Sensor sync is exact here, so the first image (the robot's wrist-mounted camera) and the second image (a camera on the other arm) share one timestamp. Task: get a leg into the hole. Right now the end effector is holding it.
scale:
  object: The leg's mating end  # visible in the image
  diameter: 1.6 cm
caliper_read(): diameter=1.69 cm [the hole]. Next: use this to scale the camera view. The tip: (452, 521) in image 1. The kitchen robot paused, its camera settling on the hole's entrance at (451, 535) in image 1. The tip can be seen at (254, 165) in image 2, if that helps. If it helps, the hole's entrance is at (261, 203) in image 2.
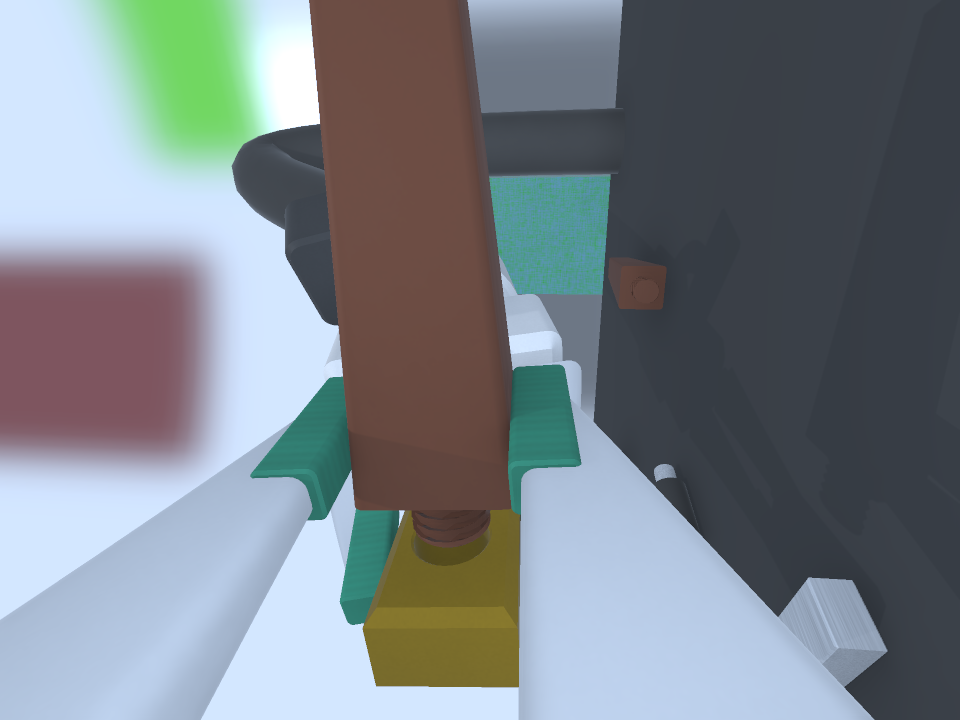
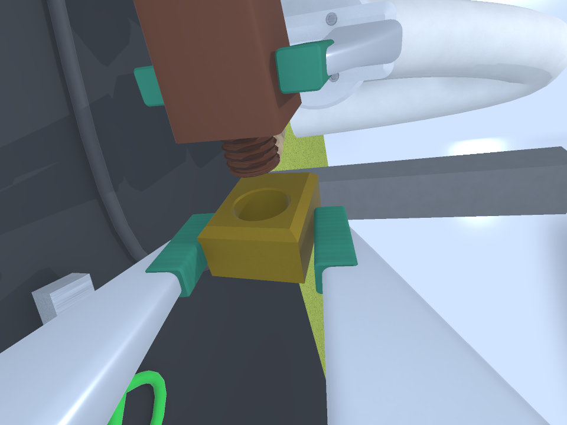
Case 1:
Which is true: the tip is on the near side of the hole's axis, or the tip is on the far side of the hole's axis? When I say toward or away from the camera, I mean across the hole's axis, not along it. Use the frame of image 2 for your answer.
far side
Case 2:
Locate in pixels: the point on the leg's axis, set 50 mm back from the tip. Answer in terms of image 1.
(426, 276)
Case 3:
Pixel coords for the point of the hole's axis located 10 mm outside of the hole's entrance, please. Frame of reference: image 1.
(446, 497)
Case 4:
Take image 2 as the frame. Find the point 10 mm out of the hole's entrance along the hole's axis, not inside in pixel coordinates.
(254, 172)
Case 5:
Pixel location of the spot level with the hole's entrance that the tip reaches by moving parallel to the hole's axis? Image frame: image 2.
(260, 191)
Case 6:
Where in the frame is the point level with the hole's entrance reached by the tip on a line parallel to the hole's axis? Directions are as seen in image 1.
(457, 557)
